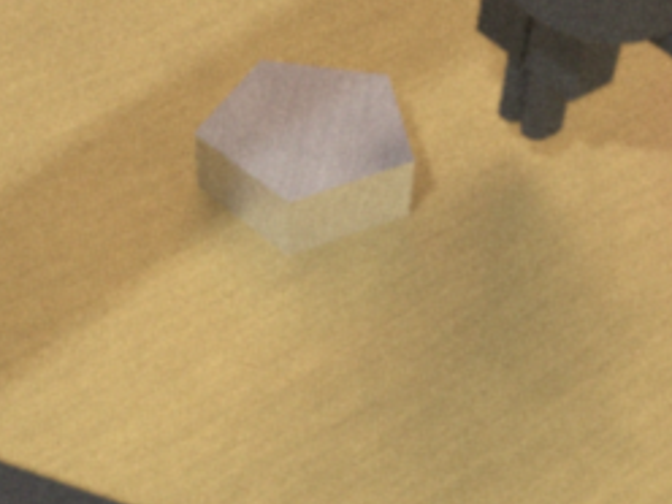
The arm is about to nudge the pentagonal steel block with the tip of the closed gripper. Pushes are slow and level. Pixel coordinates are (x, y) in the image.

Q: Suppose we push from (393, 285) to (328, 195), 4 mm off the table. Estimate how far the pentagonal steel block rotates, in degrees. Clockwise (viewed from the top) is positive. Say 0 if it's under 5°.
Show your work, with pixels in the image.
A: In the image, it goes mostly up.
The center of mass is at (308, 151). Projected to the push's height, it's at (307, 167).
The push's line passes through the center of mass.
Pushing up, through the center of mass, slides it with almost no turn.
Answer: 0
